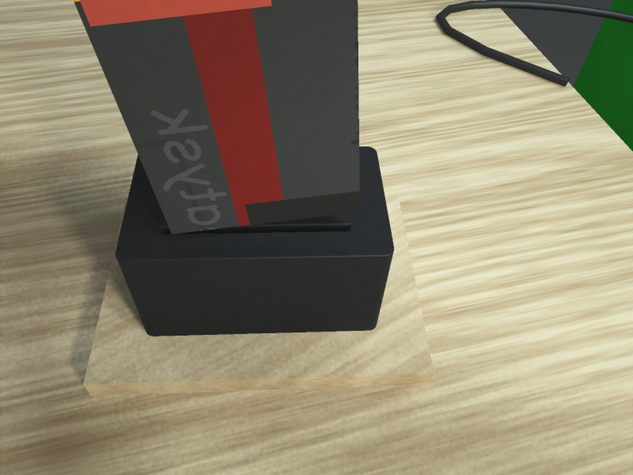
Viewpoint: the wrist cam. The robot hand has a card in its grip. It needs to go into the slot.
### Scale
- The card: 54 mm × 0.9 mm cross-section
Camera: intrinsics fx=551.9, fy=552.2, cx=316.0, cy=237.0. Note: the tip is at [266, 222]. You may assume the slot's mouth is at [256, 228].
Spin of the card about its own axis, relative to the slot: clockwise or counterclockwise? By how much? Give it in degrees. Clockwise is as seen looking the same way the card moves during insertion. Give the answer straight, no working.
2.6 degrees counterclockwise
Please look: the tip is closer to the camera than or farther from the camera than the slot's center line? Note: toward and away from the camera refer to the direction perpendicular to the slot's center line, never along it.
Closer
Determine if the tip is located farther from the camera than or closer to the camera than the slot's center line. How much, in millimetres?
3.5 mm closer
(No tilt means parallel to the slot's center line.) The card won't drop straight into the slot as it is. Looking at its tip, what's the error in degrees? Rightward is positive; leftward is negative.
+5.9°
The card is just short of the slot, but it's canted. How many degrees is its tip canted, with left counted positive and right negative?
-5.9°
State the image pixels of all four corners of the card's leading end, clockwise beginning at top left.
[176, 231], [354, 210], [355, 212], [176, 234]
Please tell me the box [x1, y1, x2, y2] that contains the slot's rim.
[161, 224, 349, 233]
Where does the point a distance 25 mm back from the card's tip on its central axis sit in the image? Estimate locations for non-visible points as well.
[252, 156]
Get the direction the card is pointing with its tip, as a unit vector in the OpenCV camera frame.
[0.07, 0.63, 0.77]
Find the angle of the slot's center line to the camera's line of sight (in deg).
40.7
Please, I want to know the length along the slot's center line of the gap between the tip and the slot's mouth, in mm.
6.7
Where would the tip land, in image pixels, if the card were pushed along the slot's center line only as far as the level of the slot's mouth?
[266, 237]
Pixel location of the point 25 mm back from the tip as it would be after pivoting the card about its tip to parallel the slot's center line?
[262, 156]
